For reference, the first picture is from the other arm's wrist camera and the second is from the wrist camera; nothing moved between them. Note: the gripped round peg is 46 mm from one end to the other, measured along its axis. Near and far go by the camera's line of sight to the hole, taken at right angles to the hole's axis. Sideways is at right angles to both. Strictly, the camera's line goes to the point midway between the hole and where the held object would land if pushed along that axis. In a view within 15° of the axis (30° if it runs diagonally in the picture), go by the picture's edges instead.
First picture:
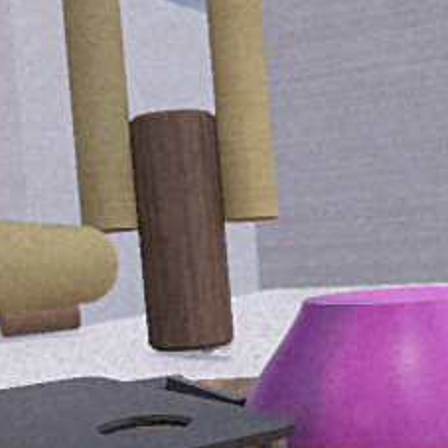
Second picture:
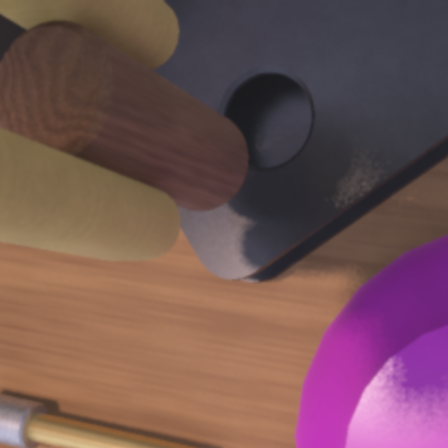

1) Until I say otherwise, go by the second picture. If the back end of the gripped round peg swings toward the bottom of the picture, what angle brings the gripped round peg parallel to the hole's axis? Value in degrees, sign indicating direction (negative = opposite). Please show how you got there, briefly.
Leading end at (204, 163)
30 mm back along its center line: (115, 120)
If it were straight, that would be at (115, 122)
The difference has a component of 1.9 px toward the top of the picture
At about 7.23 px/mm, that's 1.9 / 7.23 = 0.3 mm
Its back end leans asin(0.3 / 30) = 1° that way, so its leading end points toward the bottom of the picture
Answer: 1
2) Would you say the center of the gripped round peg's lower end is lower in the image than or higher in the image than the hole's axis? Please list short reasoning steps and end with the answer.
Leading end at (204, 163), hole at (264, 118)
Gap along the axis ≈ 16.1 mm
Pushed straight in, it lands at (239, 178)
Its miss has a component of 64.6 px toward the bottom of the picture
Scale that way ≈ 5.31 px/mm
Offset = 64.6 / 5.31 = 12.2 mm
Answer: lower
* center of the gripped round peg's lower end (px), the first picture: (192, 346)
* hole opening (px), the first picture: (144, 424)
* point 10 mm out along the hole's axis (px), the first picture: (140, 376)
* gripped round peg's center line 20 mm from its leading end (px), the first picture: (183, 246)
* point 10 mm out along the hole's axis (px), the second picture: (245, 105)
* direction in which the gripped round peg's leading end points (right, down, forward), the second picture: [0.30, -0.03, 0.95]
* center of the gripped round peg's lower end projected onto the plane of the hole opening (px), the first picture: (198, 425)
